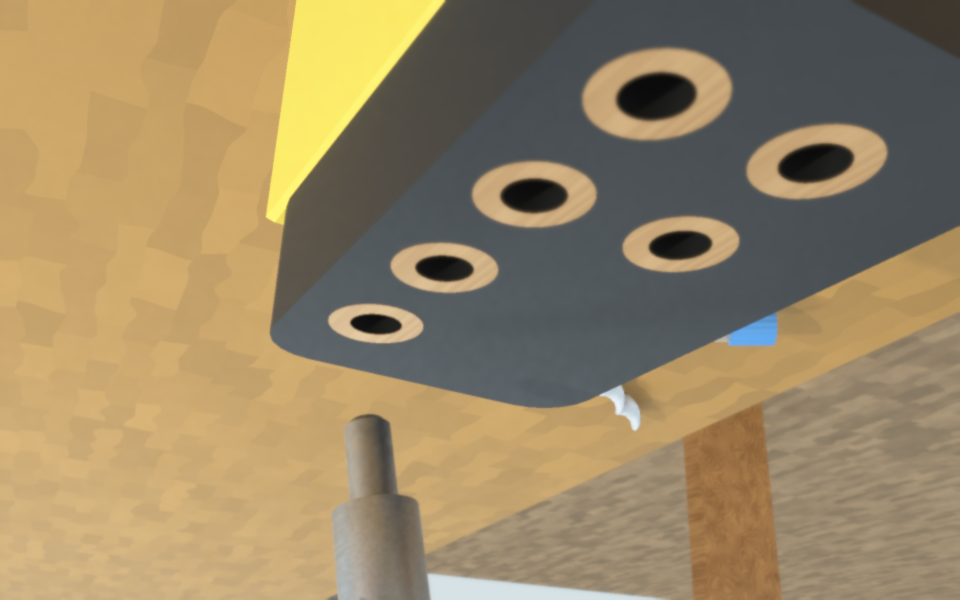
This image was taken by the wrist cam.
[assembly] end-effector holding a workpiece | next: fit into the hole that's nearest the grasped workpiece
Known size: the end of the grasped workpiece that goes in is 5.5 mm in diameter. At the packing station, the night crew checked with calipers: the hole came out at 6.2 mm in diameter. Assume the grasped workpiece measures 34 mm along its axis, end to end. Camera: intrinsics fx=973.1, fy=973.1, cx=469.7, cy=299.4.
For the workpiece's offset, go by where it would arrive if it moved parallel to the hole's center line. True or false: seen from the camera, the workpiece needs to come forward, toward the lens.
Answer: True
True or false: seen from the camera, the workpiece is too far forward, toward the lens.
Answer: False
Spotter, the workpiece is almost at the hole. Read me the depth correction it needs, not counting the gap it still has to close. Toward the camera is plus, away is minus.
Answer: +3.8 mm
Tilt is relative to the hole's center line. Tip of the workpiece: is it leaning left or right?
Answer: Left.
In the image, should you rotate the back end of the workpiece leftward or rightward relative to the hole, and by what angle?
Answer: Leftward, 9.4°
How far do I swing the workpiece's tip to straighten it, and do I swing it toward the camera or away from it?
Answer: 6.8°, toward the camera
